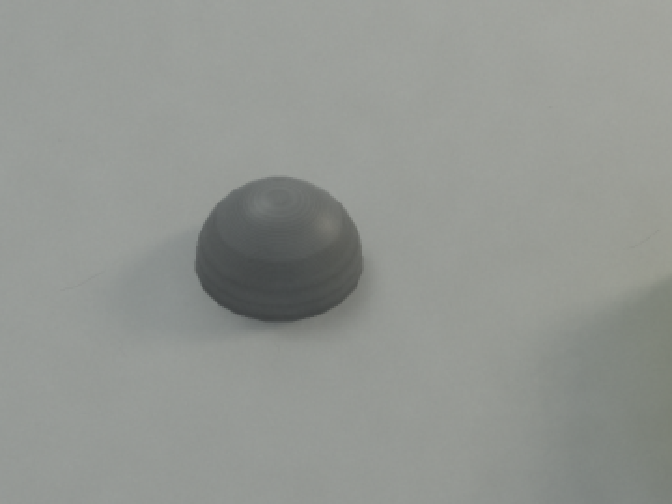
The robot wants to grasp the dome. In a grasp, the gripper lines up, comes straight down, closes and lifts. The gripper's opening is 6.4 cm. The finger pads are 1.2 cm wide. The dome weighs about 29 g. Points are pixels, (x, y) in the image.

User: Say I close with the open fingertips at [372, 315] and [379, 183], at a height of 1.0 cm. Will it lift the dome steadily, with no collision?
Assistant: No
